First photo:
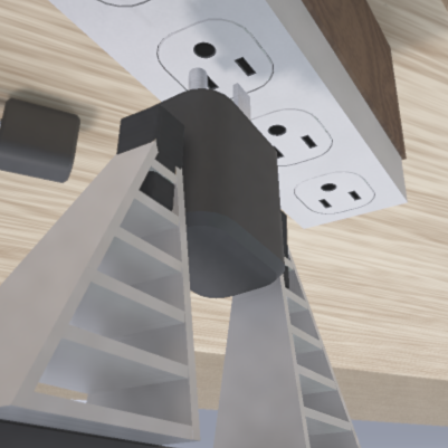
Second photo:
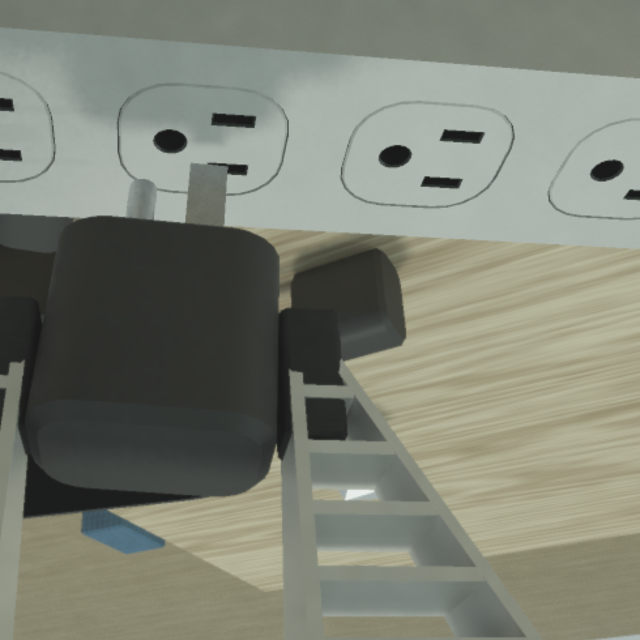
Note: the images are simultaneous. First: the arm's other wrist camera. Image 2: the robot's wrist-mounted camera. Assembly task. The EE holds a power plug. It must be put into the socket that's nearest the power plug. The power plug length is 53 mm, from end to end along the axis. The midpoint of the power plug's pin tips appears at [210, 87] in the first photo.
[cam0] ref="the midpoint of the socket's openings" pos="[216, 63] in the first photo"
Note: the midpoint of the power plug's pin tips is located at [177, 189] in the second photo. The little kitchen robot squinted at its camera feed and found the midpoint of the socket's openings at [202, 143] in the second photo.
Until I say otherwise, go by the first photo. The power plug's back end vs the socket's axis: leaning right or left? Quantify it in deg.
right, 1 degree
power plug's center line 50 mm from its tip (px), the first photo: [209, 252]
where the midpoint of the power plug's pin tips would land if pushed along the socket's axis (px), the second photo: [178, 136]
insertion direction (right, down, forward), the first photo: [-0.03, -0.89, 0.46]
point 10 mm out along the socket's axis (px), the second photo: [202, 186]
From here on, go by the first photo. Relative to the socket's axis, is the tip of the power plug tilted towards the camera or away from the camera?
away
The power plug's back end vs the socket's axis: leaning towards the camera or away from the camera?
towards
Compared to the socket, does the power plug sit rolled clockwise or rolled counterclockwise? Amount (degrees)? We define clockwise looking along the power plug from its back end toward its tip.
0 degrees
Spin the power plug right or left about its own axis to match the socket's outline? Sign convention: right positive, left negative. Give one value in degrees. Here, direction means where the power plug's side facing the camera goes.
0
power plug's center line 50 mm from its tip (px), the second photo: [152, 440]
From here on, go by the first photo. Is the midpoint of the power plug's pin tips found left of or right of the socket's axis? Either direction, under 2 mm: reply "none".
none
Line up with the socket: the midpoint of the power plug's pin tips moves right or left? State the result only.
right
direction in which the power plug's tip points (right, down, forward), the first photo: [-0.06, -0.84, 0.53]
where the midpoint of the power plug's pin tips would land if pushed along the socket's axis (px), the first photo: [212, 51]
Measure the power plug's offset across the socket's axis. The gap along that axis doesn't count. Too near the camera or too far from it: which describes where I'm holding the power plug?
Too near the camera.
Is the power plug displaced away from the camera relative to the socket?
No
